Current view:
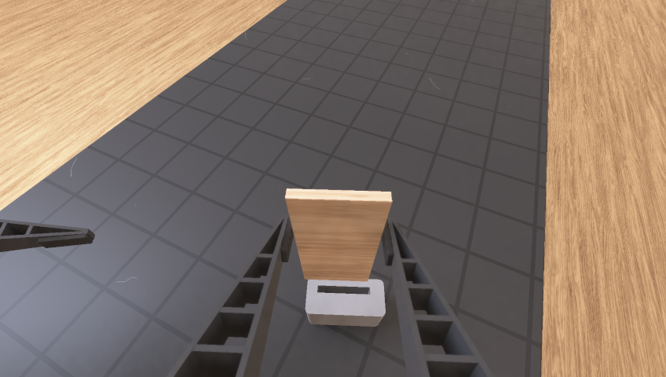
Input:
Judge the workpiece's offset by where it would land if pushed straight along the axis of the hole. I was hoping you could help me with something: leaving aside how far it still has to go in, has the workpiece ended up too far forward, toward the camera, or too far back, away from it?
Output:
forward
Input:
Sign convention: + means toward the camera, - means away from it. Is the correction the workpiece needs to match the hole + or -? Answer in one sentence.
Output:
The correction is -.
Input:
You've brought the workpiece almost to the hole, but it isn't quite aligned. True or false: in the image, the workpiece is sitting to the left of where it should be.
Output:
True
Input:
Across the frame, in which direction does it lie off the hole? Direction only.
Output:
left
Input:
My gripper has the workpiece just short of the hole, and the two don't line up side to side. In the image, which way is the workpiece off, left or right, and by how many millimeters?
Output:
Left, 5.8 mm
